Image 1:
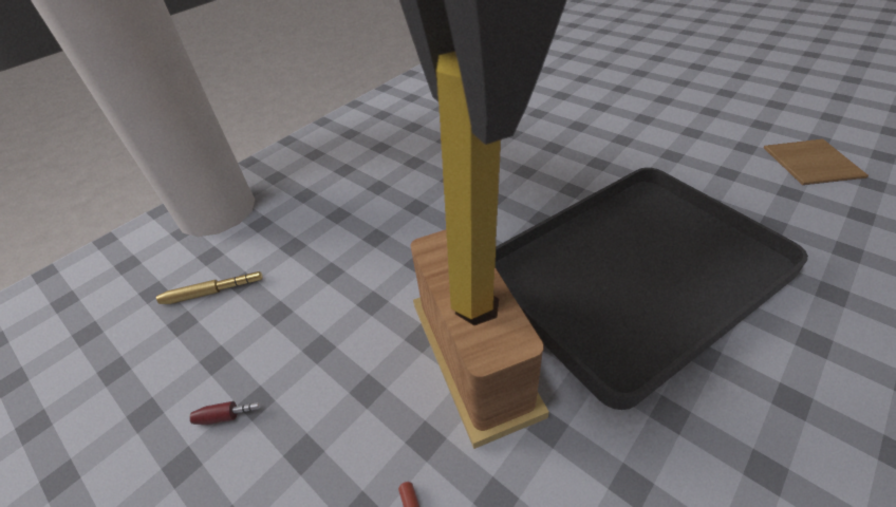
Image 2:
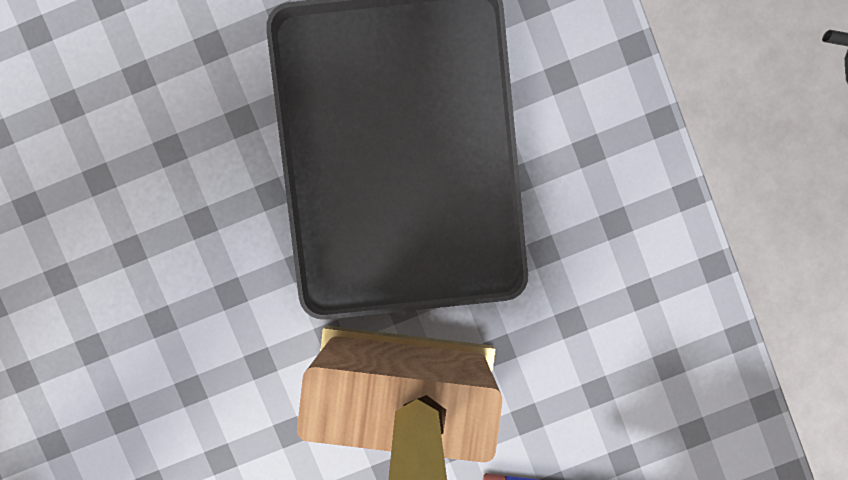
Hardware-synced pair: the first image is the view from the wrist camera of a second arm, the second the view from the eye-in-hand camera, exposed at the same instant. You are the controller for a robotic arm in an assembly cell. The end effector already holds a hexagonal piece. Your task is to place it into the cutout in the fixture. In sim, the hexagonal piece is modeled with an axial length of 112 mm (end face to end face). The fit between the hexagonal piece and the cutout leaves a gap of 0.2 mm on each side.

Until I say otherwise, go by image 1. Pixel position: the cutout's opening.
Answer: [477, 306]
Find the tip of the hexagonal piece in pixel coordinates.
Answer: [471, 299]
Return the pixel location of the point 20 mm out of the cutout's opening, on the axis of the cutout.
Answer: [475, 278]
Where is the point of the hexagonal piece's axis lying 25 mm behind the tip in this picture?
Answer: [471, 263]
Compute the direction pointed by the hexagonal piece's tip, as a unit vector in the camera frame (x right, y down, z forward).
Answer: [0.04, 0.70, 0.72]
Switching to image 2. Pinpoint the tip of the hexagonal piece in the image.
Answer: [416, 423]
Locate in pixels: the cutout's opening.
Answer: [423, 419]
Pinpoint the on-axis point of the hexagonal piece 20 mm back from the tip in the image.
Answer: [416, 444]
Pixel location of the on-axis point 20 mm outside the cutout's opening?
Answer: [423, 440]
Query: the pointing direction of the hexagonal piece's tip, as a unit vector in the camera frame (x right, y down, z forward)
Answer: [-0.02, -0.03, 1.00]
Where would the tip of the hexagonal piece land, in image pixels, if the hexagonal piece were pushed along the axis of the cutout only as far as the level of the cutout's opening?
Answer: [416, 421]
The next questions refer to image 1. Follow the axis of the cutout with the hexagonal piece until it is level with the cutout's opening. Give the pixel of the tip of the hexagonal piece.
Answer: [472, 302]
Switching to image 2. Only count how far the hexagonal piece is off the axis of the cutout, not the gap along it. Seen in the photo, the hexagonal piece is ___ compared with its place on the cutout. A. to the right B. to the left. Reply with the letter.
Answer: B
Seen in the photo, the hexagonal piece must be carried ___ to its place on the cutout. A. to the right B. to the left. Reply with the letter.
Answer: A
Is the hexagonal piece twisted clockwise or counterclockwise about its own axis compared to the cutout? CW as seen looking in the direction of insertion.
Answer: counterclockwise
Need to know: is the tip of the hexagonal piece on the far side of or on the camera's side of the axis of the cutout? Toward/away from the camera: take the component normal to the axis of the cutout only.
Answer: far side
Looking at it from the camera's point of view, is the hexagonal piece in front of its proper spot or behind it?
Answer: behind
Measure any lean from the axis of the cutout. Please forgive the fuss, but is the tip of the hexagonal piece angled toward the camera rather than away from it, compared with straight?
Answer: No
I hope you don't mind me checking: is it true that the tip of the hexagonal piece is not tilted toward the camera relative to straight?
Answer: Yes
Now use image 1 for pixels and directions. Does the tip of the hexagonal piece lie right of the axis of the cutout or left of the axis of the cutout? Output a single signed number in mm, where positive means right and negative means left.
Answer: -2.4
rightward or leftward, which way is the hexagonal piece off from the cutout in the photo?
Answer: leftward
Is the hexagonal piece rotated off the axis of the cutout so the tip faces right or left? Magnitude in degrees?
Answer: 2.1 deg left
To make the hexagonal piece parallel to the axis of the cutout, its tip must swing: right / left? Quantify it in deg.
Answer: 2.1 deg right
